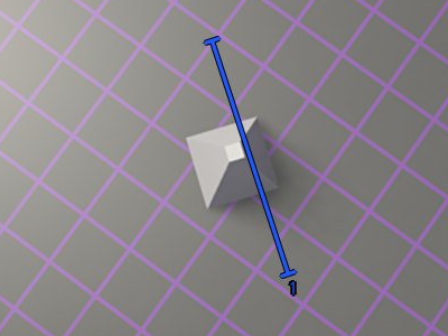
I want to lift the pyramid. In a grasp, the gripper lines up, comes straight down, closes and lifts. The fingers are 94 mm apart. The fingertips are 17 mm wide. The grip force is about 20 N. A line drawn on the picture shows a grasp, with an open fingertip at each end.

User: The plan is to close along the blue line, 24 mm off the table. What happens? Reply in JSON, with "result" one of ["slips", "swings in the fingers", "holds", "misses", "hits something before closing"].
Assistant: {"result": "holds"}
